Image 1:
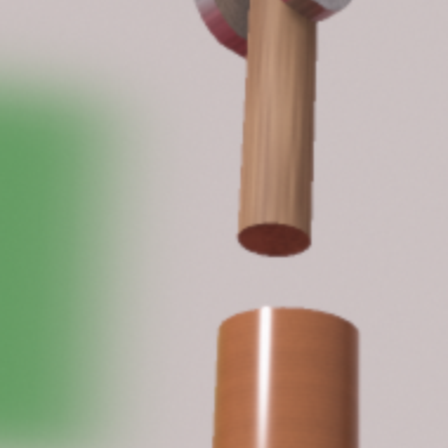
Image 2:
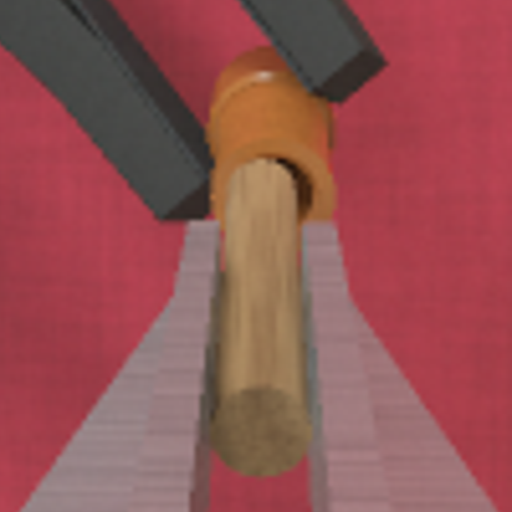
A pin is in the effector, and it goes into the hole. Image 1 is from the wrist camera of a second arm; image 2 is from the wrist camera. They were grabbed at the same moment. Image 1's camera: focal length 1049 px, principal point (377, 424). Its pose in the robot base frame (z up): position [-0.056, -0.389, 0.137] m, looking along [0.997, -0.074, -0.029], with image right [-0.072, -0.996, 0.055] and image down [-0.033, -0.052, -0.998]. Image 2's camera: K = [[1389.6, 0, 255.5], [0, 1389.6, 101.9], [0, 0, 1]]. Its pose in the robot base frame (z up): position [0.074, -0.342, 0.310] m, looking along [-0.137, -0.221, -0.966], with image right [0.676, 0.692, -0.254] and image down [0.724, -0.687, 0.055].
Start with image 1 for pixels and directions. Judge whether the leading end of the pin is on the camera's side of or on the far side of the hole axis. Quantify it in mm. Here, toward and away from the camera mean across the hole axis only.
camera's side, 4 mm
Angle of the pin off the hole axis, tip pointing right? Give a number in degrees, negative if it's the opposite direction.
-1
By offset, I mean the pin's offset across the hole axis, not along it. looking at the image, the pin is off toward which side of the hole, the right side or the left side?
the left side
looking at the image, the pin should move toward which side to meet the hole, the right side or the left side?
the right side
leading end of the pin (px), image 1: (274, 240)
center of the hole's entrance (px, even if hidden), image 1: (289, 334)
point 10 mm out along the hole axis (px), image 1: (291, 252)
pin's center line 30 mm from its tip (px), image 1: (283, 10)
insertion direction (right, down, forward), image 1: [0.00, 0.96, -0.29]
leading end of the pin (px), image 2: (261, 192)
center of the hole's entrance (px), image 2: (273, 197)
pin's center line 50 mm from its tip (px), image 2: (260, 395)
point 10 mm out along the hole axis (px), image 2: (273, 225)
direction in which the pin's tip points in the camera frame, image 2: [0.01, -0.28, 0.96]
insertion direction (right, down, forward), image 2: [0.01, -0.26, 0.96]
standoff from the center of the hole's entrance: 9 mm
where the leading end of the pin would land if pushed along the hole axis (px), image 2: (261, 167)
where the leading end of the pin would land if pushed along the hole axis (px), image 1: (271, 321)
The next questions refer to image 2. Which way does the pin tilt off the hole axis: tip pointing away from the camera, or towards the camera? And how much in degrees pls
towards, 1 deg
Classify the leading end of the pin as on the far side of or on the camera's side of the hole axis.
camera's side
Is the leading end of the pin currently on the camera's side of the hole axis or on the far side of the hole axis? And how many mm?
camera's side, 4 mm
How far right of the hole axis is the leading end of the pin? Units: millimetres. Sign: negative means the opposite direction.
-1
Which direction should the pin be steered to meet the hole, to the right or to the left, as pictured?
It should be steered to the right.
